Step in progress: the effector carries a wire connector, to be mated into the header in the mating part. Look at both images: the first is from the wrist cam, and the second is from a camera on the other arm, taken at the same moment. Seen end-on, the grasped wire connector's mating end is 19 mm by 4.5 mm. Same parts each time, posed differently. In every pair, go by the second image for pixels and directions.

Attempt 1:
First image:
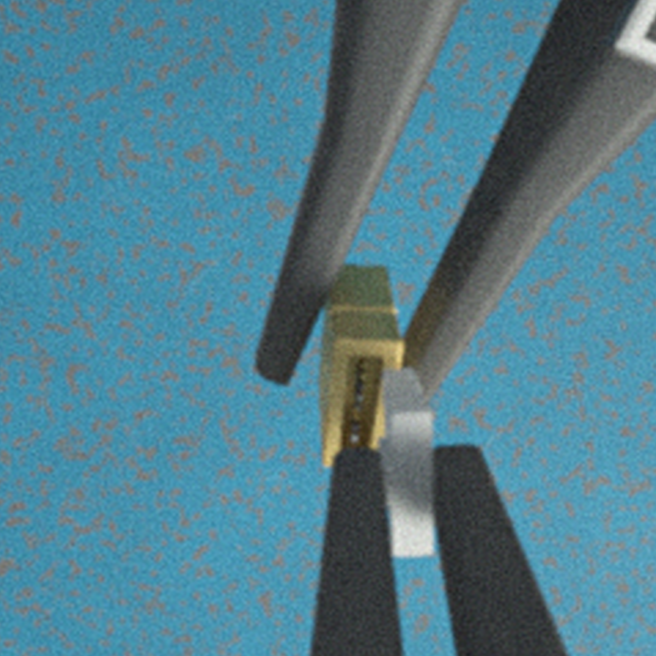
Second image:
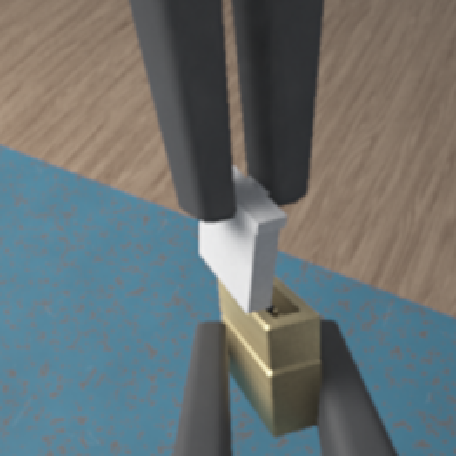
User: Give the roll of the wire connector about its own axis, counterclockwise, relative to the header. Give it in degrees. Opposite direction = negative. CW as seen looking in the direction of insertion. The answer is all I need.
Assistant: 6.3
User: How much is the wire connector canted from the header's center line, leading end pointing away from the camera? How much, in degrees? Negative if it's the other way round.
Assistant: 13.3
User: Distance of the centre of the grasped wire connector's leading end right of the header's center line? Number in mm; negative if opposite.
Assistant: -5.3
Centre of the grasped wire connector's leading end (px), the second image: [232, 279]
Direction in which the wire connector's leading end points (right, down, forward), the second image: [0.02, 0.77, 0.64]

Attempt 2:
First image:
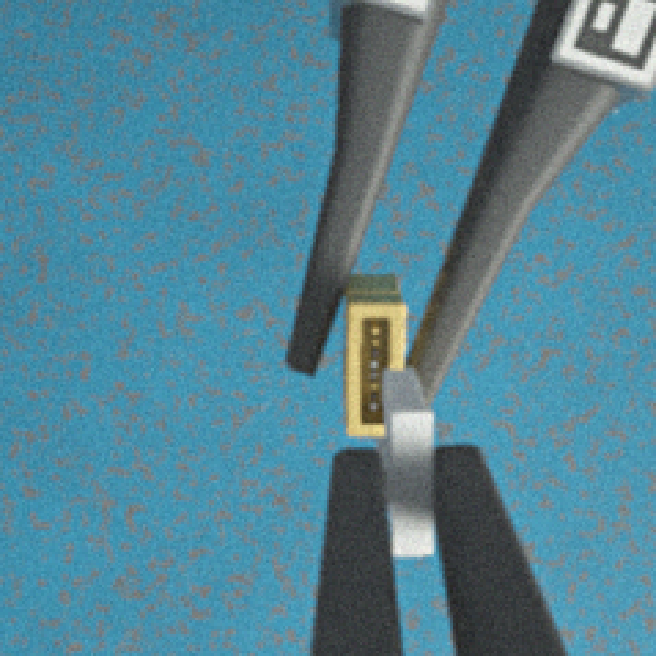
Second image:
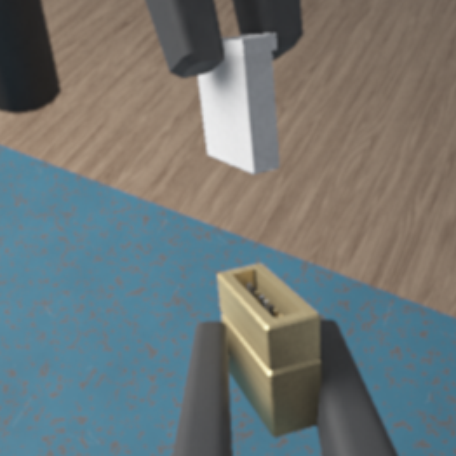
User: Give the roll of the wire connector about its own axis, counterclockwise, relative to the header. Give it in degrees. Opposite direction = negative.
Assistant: 2.5
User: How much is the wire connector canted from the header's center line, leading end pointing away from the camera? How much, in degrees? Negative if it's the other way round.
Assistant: -0.8
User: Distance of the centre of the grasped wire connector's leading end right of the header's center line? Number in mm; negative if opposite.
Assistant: -2.3
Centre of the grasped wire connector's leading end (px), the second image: [241, 161]
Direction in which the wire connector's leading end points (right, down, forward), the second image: [0.15, 0.90, 0.41]

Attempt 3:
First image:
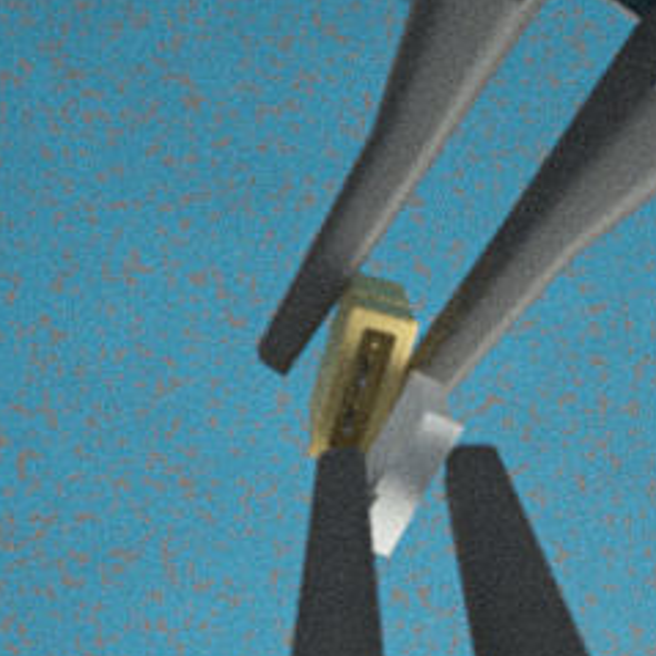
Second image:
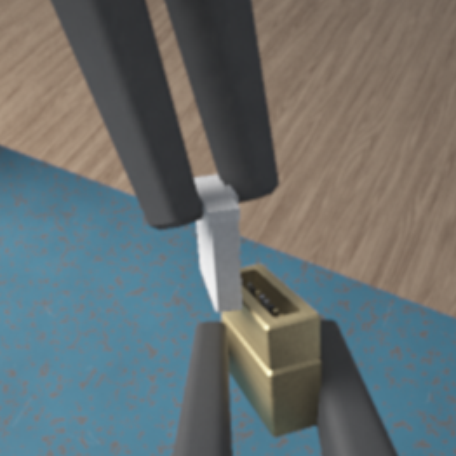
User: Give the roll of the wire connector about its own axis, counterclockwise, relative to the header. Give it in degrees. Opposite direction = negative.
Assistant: -9.8
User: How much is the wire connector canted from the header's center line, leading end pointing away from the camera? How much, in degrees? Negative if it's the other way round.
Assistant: 0.2
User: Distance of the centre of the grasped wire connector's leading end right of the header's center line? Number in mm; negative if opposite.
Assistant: -7.9
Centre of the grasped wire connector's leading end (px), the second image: [220, 288]
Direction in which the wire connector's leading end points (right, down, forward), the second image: [0.10, 0.89, 0.44]

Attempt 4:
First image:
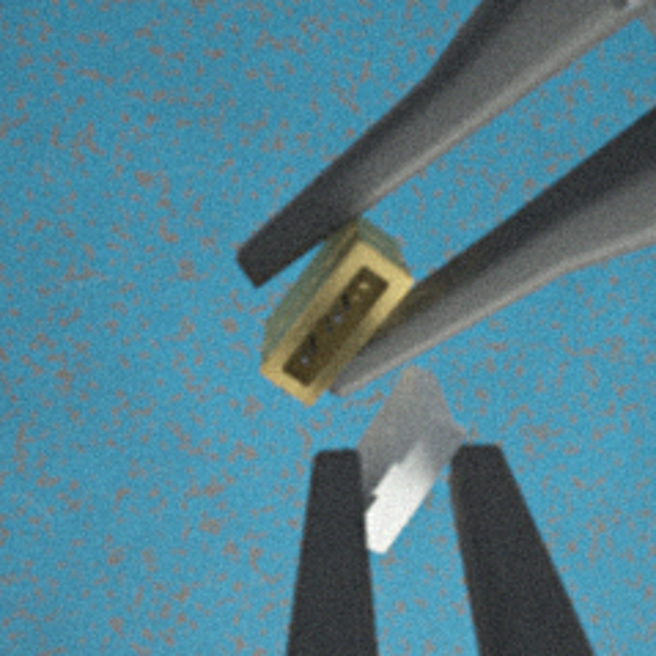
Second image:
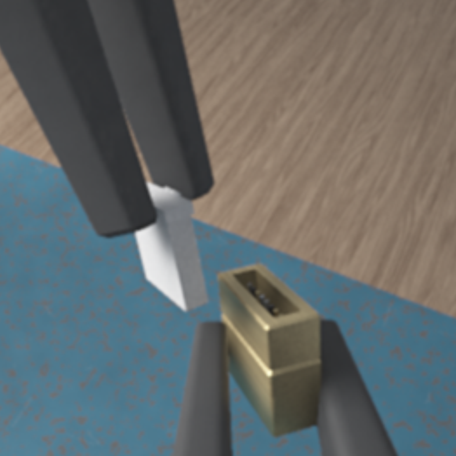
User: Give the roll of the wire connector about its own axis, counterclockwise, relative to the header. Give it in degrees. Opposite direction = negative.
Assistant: 8.4
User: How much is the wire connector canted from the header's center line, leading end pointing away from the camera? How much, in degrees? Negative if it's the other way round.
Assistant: -0.5
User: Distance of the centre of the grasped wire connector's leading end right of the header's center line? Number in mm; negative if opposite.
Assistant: -16.1
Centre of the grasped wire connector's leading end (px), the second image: [175, 290]
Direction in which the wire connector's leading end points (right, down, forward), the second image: [0.20, 0.89, 0.41]

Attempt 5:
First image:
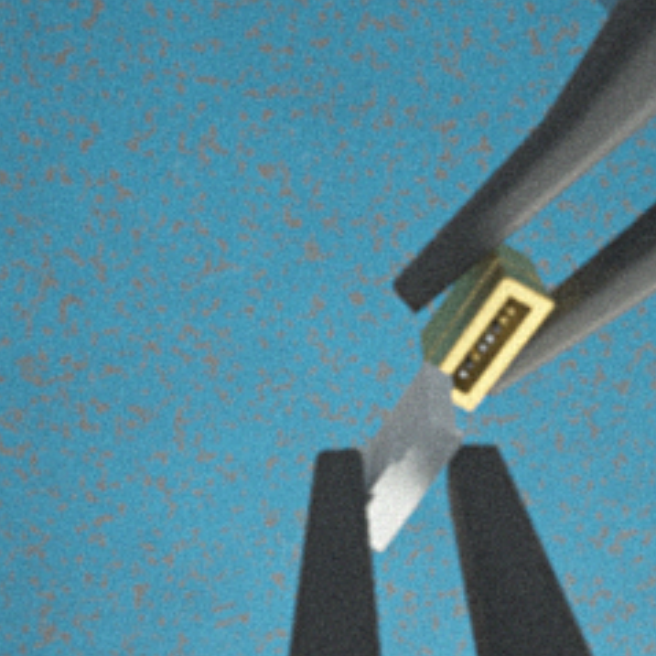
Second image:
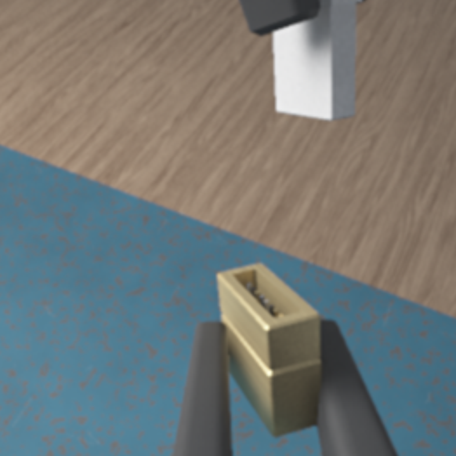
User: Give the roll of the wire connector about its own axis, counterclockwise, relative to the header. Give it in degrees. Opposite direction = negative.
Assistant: 2.1
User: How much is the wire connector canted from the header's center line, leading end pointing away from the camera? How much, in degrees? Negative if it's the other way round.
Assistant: -2.1
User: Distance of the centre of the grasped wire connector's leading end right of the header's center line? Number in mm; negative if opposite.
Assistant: 9.8
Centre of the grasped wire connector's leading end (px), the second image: [312, 114]
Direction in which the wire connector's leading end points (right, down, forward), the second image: [0.12, 0.91, 0.40]

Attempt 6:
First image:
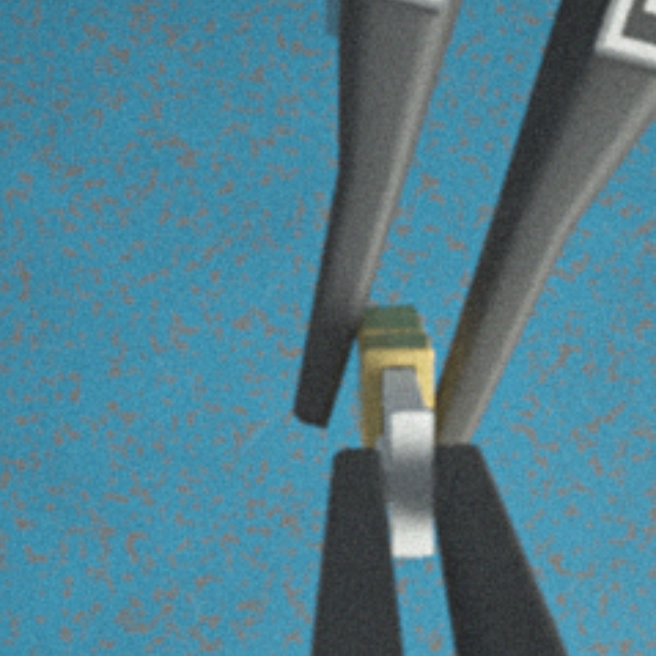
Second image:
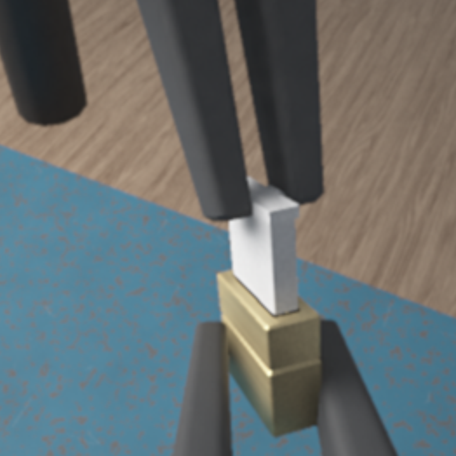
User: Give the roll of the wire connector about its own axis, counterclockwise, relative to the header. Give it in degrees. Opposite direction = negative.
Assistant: 0.0
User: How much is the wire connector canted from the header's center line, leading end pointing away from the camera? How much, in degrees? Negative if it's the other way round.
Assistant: 0.0
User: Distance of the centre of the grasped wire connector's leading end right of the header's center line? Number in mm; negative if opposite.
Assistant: 0.0
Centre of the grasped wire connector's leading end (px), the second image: [263, 290]
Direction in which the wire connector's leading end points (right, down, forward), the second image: [0.13, 0.89, 0.43]
